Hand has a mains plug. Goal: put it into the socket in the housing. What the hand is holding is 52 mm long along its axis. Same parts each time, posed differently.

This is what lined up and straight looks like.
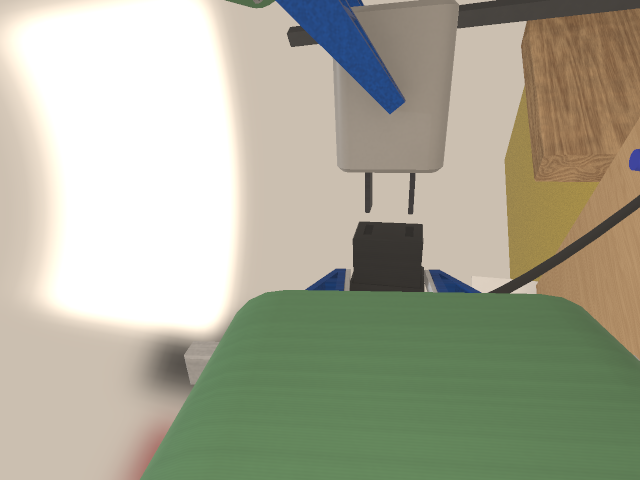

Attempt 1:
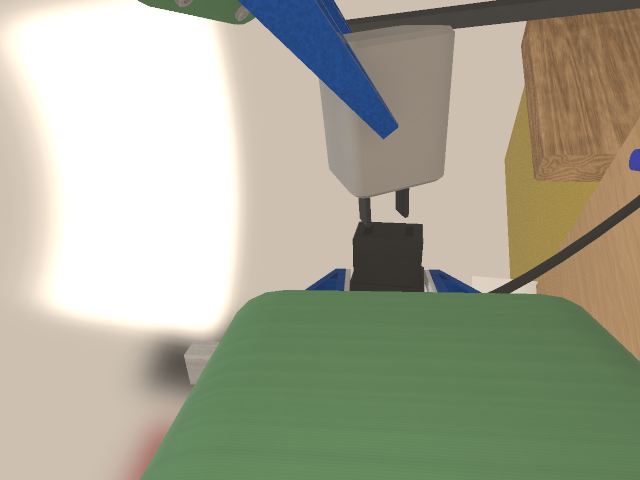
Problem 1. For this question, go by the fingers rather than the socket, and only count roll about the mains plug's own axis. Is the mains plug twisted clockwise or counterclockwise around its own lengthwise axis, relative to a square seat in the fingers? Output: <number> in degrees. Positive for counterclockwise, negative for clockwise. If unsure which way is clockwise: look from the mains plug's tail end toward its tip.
25
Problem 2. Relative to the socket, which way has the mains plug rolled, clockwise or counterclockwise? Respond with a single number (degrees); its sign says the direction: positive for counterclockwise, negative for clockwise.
29
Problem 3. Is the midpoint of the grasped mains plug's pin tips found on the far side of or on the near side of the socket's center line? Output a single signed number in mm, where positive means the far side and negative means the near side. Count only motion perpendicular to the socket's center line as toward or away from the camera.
3.5

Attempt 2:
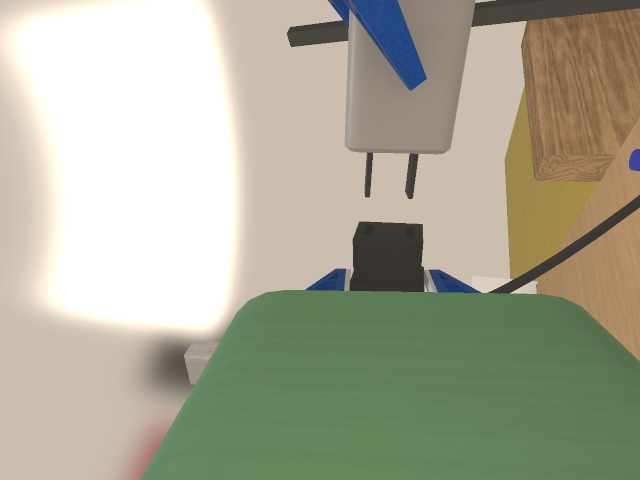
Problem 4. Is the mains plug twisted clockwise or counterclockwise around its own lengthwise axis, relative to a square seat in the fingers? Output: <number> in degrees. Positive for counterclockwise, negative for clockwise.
0
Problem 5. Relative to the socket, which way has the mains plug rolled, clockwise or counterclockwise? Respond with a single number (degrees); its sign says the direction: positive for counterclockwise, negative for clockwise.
10
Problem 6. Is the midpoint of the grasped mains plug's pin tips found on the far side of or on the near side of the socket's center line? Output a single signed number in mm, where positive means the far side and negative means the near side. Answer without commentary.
2.0

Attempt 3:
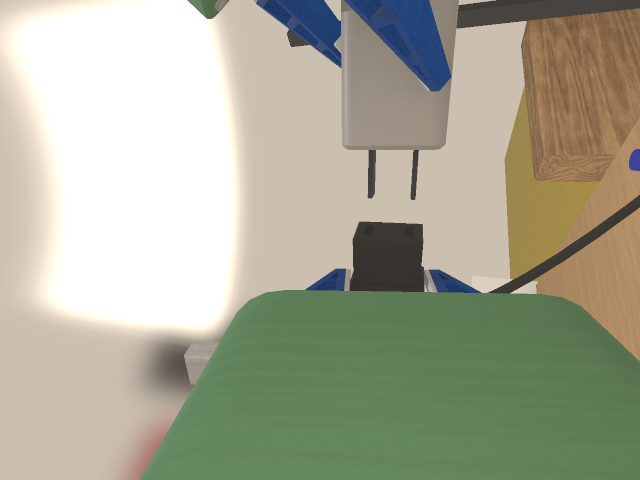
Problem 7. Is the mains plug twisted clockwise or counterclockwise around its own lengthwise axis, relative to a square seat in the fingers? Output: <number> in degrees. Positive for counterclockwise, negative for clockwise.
-28
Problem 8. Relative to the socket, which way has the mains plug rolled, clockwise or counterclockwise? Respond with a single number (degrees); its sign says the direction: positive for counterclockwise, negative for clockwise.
0
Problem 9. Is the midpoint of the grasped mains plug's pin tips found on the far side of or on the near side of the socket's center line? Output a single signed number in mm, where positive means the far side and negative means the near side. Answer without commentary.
2.8

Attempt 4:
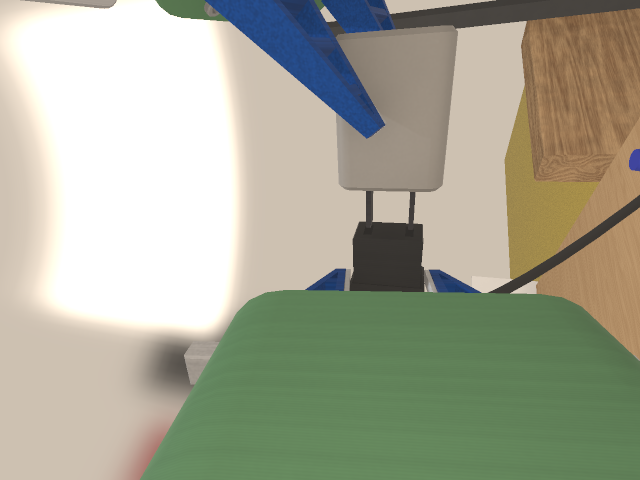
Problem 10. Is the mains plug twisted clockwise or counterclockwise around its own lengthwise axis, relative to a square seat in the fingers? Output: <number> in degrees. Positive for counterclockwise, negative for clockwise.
15
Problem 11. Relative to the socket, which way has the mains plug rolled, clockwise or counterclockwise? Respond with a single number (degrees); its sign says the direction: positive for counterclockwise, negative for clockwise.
0
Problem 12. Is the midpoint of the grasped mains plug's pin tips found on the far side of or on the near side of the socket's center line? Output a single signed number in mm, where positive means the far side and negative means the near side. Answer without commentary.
-0.3

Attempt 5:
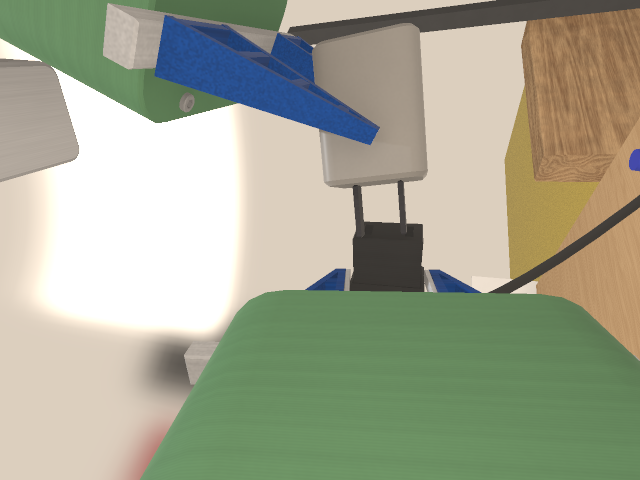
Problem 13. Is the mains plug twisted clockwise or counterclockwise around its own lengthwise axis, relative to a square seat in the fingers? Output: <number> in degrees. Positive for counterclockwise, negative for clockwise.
1
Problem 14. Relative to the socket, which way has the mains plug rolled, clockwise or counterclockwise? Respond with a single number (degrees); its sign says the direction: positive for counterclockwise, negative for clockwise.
0
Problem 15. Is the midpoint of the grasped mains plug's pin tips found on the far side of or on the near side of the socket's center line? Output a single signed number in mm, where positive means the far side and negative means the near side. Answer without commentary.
-7.5

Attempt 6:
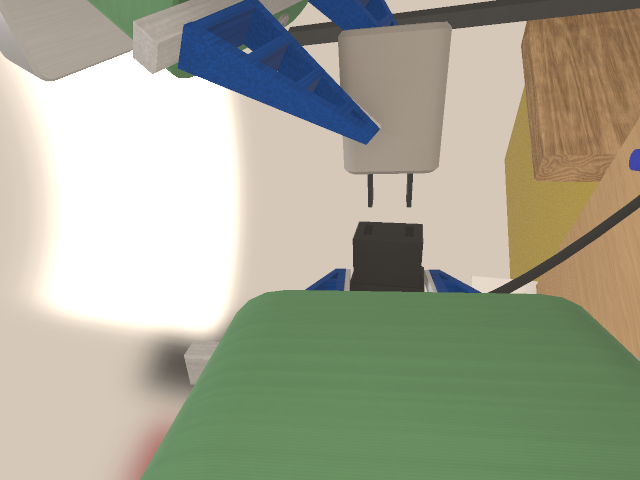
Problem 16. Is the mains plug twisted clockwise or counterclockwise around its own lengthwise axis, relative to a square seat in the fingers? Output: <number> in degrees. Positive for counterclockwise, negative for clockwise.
22
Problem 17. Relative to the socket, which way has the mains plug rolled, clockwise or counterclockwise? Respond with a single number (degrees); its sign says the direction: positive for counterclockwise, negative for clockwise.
4
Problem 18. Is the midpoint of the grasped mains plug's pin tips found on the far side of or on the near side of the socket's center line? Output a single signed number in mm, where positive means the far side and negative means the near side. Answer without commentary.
12.5

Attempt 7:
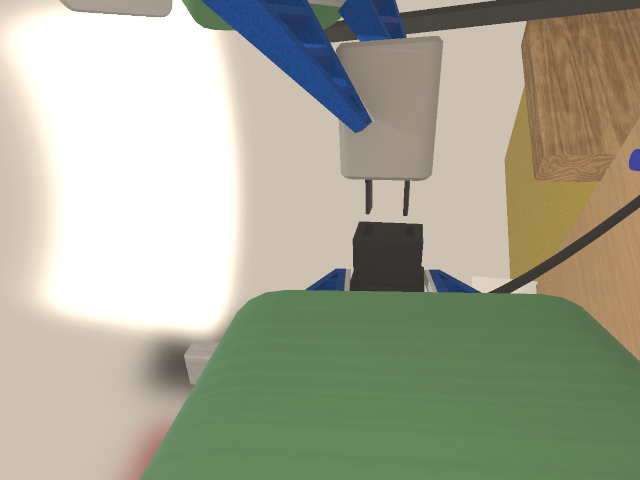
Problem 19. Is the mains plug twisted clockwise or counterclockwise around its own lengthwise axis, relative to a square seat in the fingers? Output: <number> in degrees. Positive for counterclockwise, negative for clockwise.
21
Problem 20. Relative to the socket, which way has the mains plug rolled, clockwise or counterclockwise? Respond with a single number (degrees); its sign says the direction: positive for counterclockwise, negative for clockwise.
-2
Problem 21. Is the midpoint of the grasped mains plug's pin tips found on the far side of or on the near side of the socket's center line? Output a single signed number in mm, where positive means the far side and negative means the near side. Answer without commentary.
13.4
